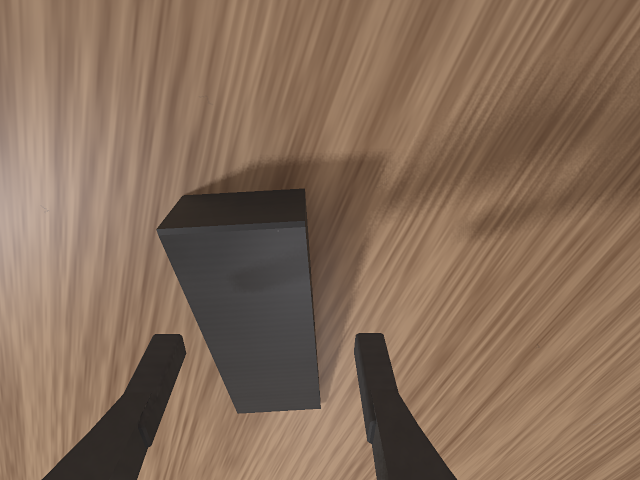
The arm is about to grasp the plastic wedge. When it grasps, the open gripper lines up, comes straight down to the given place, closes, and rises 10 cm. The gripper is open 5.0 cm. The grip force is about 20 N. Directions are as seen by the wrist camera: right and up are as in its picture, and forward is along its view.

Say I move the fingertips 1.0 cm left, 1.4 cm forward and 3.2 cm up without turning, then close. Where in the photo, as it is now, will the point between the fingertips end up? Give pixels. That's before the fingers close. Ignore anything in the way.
[246, 237]

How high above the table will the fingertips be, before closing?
1.0 cm

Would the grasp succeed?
Yes

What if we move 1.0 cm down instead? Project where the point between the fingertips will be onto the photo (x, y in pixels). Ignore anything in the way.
[270, 376]
